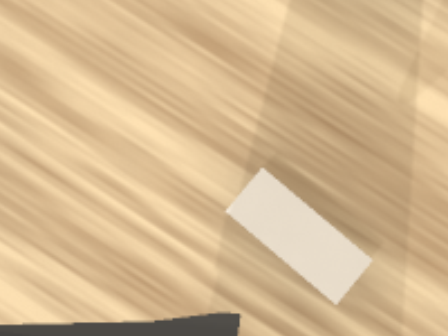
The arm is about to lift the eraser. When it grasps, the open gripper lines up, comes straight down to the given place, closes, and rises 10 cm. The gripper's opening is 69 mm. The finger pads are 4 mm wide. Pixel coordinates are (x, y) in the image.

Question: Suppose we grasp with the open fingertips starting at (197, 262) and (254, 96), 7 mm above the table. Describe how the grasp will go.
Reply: The fingers miss it, and close on air.
